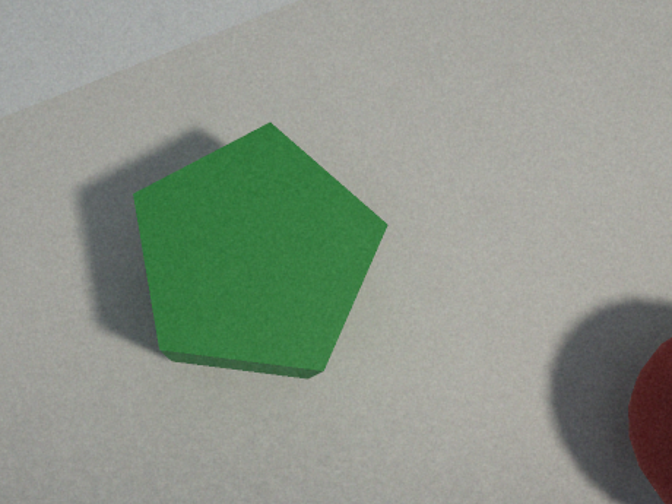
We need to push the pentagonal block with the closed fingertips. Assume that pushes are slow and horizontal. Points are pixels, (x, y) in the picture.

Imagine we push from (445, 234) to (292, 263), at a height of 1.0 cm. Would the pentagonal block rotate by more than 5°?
No.

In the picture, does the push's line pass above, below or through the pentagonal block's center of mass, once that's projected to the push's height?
Through it

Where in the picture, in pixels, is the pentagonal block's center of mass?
(252, 264)

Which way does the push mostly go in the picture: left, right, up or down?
left
